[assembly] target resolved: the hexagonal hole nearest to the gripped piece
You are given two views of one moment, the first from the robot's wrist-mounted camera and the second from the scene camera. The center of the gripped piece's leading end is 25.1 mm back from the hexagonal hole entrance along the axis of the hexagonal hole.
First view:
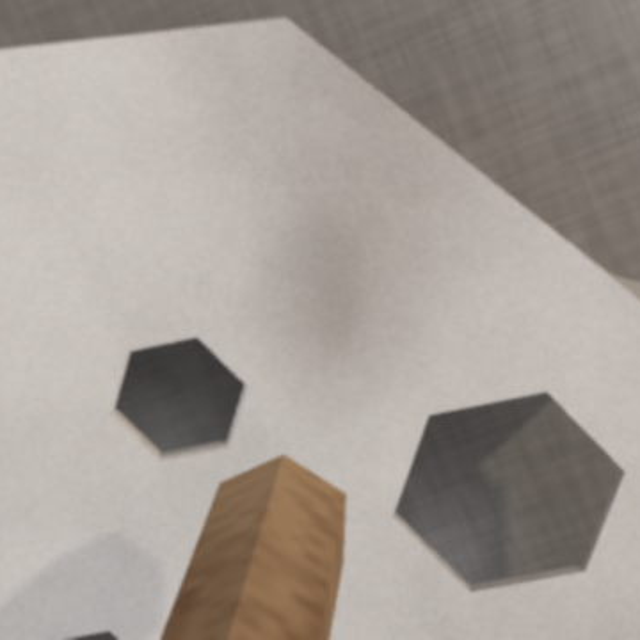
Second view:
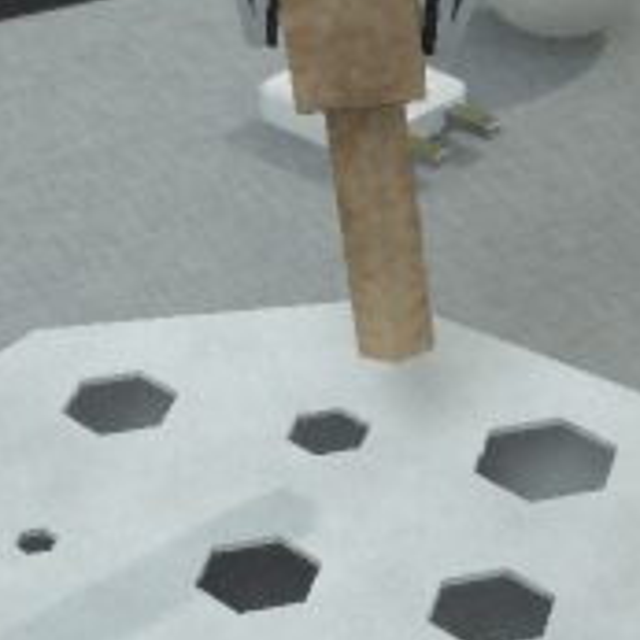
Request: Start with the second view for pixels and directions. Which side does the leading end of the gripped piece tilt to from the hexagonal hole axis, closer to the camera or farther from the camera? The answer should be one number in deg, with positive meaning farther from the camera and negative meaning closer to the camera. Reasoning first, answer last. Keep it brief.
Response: If it were straight, the gripped piece would be seen about 57° from end-on
It's seen about 60° from end-on
Its rear end leans 60 - 57 = 3° farther from the camera, so its leading end points closer to the camera
Answer: -3
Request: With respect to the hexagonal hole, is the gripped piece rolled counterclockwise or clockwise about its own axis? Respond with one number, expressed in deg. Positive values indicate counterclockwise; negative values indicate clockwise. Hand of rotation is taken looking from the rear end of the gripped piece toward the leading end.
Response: 15
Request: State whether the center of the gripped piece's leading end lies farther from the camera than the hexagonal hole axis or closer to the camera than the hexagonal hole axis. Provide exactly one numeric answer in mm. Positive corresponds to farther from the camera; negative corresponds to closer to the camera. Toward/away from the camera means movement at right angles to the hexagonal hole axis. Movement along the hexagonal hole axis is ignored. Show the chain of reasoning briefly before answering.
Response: The second view: leading end at (396, 341), hexagonal hole at (328, 429)
The first view: leading end at (281, 521), hexagonal hole at (178, 399)
Let g be the gap along the axis, d the offset away from the second view's camera, and s the offset to the right in the second view
s ≈ 14.9 mm
In the second view it looks 17.7 mm out along the axis: 0.82 g + 0.57 d - 0.01 s = 17.7
In the first view it looks 12.0 mm out along the axis: 0.41 g - 0.89 d - 0.18 s = 12.0
Solving: g = 25.2 mm, d = -4.9 mm
Answer: -4.9
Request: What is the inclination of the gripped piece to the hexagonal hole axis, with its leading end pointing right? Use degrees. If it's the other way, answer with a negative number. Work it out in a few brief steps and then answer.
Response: Leading end at (396, 341)
50 mm back along its center line: (367, 124)
If it were straight, that would be at (392, 127)
The difference has a component of 24.7 px left
At about 5.09 px/mm, that's 24.7 / 5.09 = 4.9 mm
Its rear end leans asin(4.9 / 50) = 6° that way, so its leading end points right
Answer: 6
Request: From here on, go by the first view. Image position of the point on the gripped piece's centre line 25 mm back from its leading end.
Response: (253, 622)
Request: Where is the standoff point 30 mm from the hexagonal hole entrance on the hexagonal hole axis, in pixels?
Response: (157, 500)
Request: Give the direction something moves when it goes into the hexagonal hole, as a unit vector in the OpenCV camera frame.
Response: [0.09, -0.29, 0.95]
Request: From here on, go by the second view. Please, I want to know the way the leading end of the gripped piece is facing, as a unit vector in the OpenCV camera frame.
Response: [0.14, 0.84, 0.53]
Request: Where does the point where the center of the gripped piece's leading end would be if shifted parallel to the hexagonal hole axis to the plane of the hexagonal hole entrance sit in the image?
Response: (398, 441)
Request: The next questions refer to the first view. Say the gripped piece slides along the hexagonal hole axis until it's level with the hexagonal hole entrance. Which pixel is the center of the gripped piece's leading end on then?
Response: (286, 435)
